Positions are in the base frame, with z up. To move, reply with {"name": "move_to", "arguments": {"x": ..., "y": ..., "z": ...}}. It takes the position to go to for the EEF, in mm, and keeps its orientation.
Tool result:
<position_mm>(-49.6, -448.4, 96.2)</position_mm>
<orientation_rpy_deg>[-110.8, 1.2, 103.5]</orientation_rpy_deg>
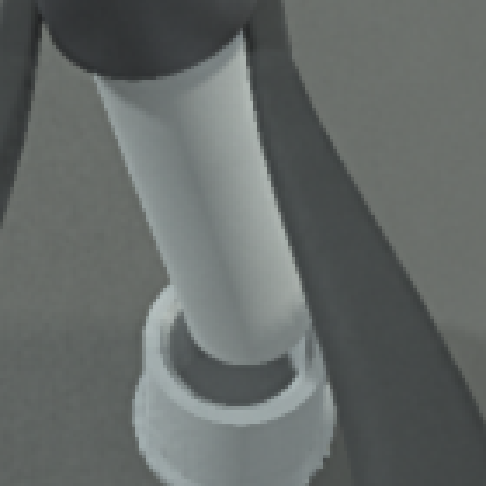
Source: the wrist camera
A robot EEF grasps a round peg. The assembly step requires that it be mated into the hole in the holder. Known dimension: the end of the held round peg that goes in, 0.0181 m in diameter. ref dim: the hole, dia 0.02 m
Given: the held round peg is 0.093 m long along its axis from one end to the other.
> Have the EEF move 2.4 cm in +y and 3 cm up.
{"name": "move_to", "arguments": {"x": -49.6, "y": -424.4, "z": 126.2}}

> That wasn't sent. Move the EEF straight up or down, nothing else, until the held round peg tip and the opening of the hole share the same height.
{"name": "move_to", "arguments": {"x": -49.6, "y": -448.4, "z": 83.6}}
